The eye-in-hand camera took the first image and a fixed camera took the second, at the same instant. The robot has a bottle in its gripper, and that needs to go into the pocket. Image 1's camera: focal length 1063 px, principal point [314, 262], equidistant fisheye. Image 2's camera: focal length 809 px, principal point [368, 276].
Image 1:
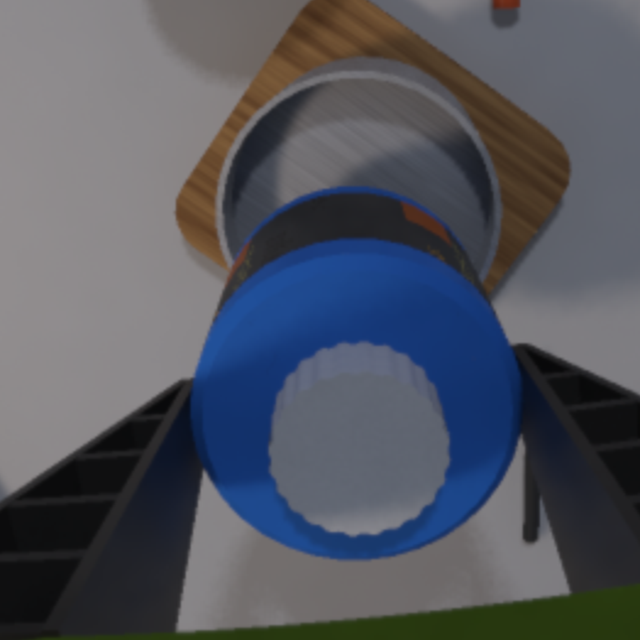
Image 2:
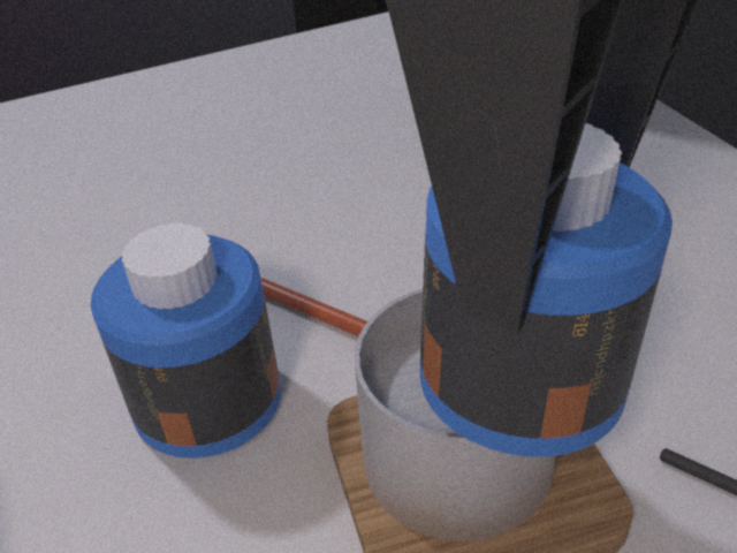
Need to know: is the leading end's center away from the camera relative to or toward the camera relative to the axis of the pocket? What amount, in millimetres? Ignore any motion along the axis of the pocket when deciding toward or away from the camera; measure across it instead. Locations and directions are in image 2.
10.3 mm toward
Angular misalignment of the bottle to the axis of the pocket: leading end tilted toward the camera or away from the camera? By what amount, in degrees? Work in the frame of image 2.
2.8° toward
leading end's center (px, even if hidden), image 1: [352, 310]
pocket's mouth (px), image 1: [357, 215]
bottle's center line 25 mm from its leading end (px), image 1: [354, 353]
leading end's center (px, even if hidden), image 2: [520, 382]
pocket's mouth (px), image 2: [460, 353]
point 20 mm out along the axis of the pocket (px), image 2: [461, 296]
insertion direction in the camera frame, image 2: [0.06, 0.76, 0.64]
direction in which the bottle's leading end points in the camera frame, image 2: [0.01, 0.79, 0.61]
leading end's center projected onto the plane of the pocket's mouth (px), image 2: [520, 387]
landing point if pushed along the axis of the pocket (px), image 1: [352, 308]
